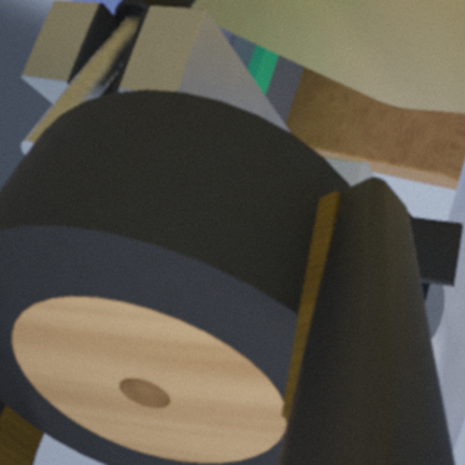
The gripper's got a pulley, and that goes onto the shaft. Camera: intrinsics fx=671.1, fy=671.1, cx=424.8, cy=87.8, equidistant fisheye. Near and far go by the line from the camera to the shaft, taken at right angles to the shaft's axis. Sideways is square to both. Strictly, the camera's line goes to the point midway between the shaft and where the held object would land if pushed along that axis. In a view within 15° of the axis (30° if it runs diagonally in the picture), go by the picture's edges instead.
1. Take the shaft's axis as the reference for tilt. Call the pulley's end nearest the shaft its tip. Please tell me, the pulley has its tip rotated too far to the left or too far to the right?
Too far to the left.
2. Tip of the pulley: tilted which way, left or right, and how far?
3° to the left
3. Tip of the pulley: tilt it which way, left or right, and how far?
3° to the right
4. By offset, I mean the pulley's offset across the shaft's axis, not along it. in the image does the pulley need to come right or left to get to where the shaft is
left
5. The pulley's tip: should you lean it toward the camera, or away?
toward
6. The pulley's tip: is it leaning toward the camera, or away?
away
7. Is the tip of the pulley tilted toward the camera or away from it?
away
